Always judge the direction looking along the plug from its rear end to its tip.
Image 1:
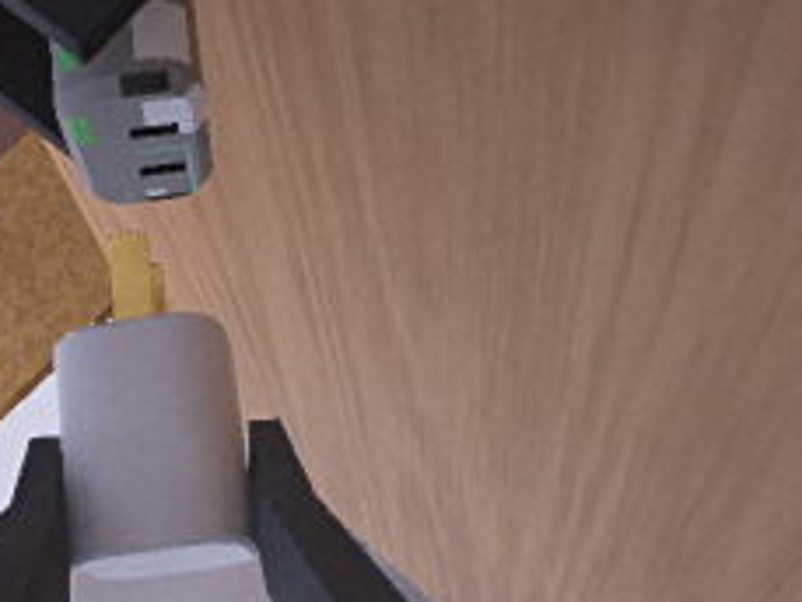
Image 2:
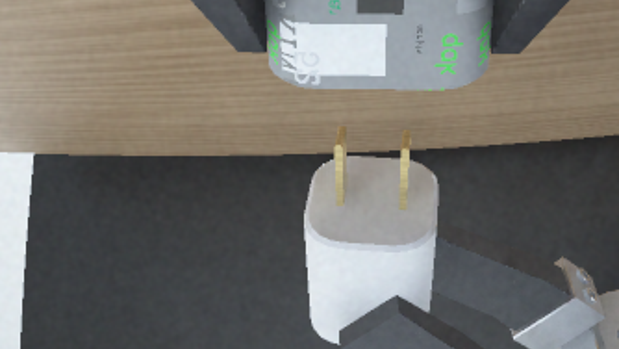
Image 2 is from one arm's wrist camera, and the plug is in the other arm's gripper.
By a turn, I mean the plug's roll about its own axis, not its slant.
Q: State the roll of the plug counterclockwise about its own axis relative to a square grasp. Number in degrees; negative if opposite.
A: +10

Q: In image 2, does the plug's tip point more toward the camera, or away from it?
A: toward

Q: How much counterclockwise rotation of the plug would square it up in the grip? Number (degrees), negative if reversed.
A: -10

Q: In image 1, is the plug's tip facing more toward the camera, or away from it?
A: away
